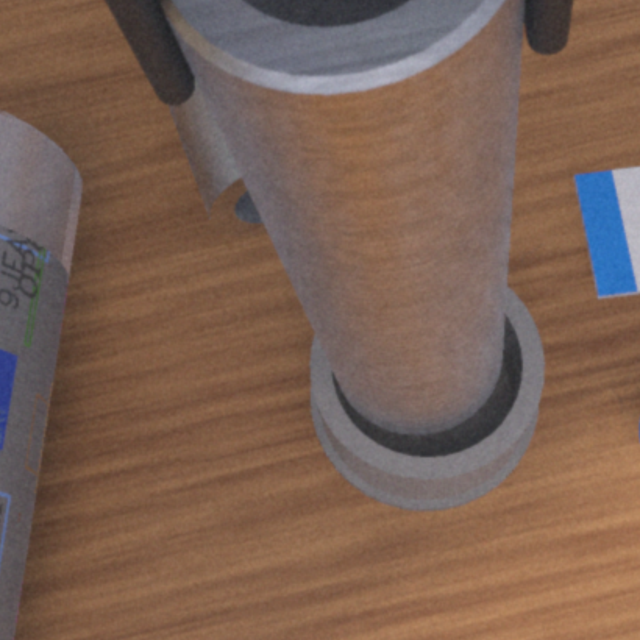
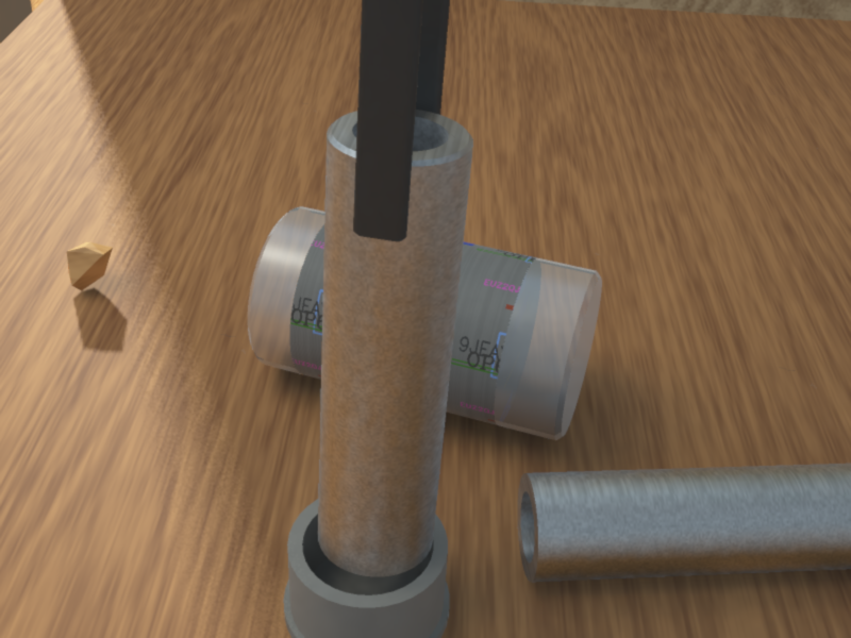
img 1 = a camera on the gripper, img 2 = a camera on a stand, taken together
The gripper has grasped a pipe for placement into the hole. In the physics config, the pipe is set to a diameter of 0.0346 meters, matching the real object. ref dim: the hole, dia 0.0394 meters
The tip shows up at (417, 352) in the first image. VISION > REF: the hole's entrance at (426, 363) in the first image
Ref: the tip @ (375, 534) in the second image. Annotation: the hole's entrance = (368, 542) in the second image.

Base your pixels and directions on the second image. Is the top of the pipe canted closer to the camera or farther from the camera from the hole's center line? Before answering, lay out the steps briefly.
If it were straight, the pipe would be seen about 42° from end-on
It's seen about 46° from end-on
Its top leans 46 - 42 = 4° farther from the camera, so its tip points closer to the camera
So: farther
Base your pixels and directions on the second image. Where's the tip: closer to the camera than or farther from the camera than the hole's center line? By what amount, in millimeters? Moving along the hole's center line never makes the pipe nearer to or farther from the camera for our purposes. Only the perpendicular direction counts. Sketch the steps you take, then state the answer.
The second image: tip at (375, 534), hole at (368, 542)
The first image: tip at (417, 352), hole at (426, 363)
Let g be the gap along the axis, d the offset away from the second image's camera, and s the offset to the right in the second image
s ≈ 2.2 mm
In the second image it looks 2.5 mm out along the axis: 0.67 g + 0.74 d = 2.5
In the first image it looks -2.1 mm across the axis (right is positive): -0.92 d - 0.38 s = -2.1
Solving: g = 2.2 mm, d = 1.4 mm
So: 1.4 mm farther
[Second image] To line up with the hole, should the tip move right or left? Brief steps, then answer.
Tip at (375, 534), hole at (368, 542)
Gap along the axis ≈ 2.3 mm
Pushed straight in, it lands at (375, 539)
Its miss has a component of 7.2 px right
Scale that way ≈ 3.32 px/mm
Offset = 7.2 / 3.32 = 2.2 mm
So: left
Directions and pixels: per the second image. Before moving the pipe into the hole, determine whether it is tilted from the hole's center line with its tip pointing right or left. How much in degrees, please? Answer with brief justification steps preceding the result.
Tip at (375, 534)
50 mm back along its center line: (383, 400)
If it were straight, that would be at (378, 408)
The difference has a component of 5.1 px right
At about 3.66 px/mm, that's 5.1 / 3.66 = 1.4 mm
Its top leans asin(1.4 / 50) = 2° that way, so its tip points left
So: 2 deg left
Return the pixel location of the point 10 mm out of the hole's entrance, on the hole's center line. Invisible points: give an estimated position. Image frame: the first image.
(427, 348)
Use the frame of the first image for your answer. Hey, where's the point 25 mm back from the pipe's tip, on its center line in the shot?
(409, 310)
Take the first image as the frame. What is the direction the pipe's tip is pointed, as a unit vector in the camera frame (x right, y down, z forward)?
[0.11, 0.30, 0.95]
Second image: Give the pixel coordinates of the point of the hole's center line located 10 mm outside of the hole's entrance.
(368, 519)
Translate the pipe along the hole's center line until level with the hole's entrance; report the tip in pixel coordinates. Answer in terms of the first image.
(417, 355)
